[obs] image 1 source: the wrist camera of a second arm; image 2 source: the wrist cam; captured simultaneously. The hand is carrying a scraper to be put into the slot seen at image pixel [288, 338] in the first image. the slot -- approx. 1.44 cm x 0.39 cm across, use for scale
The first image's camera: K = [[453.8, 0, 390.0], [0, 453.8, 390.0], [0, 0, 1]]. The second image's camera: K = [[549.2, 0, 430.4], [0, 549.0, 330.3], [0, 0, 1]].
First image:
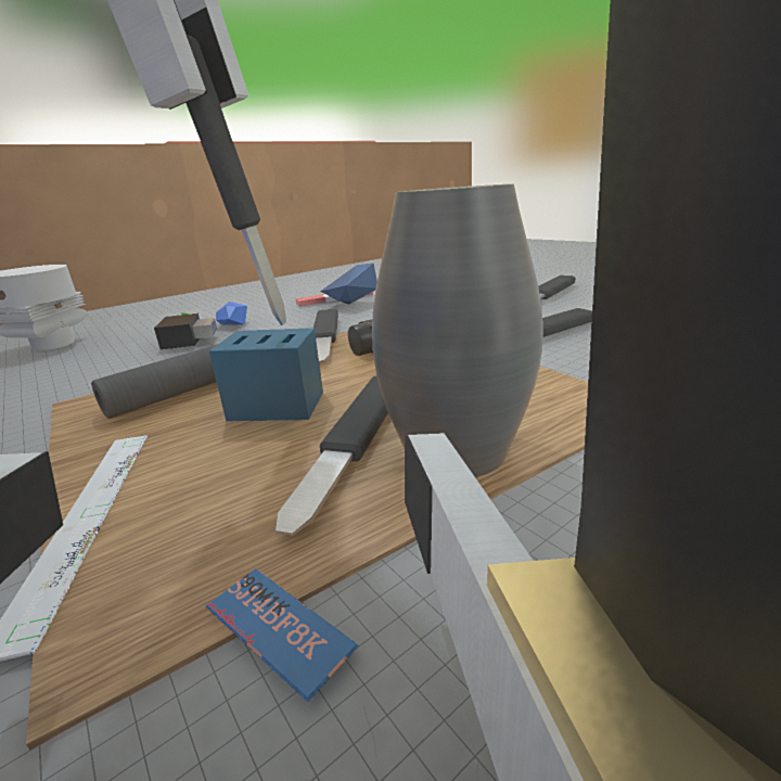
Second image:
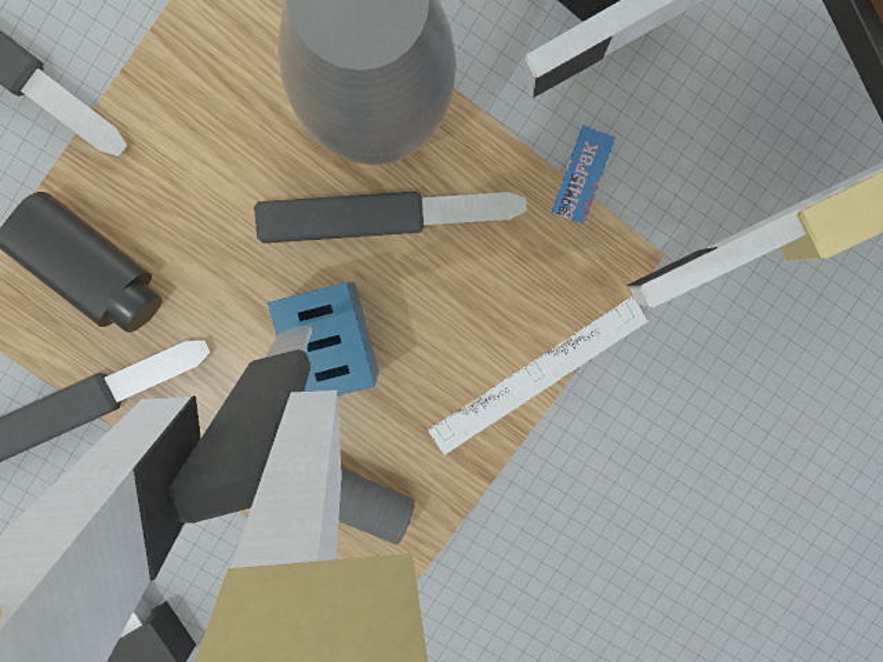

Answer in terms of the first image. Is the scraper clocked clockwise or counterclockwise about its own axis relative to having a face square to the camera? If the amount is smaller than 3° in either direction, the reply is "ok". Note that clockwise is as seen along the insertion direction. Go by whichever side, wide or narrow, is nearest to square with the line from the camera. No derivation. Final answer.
Clockwise

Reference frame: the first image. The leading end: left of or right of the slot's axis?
Left

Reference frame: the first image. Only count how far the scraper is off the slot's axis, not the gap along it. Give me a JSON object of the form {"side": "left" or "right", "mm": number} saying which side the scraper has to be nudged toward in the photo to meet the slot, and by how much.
{"side": "right", "mm": 1.3}

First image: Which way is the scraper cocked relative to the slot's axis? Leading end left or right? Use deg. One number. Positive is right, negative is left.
10.4

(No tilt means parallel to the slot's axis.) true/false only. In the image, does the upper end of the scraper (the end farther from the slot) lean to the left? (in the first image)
true

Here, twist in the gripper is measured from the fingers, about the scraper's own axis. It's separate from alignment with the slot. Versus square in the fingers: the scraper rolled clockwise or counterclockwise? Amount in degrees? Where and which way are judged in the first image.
Counterclockwise, 12.3°

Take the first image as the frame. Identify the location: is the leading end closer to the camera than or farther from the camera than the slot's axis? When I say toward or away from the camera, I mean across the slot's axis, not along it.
Farther

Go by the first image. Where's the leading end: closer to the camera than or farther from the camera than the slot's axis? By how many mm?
Farther, 8.6 mm
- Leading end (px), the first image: [283, 323]
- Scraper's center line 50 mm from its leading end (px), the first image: [248, 226]
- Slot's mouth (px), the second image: [315, 312]
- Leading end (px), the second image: [297, 328]
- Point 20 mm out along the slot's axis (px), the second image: [306, 315]
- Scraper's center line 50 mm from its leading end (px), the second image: [279, 366]
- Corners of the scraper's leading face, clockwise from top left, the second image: [289, 328], [304, 325], [305, 327], [290, 331]
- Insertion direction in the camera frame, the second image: [-0.05, -0.08, 1.00]
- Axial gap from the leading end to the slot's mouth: 5.7 mm
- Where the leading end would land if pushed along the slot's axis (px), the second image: [299, 327]
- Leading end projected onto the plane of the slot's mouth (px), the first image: [285, 334]

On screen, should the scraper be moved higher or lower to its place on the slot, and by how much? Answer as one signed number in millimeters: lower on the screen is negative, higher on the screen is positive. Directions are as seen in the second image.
+5.9 mm

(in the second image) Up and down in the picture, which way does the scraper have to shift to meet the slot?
Up
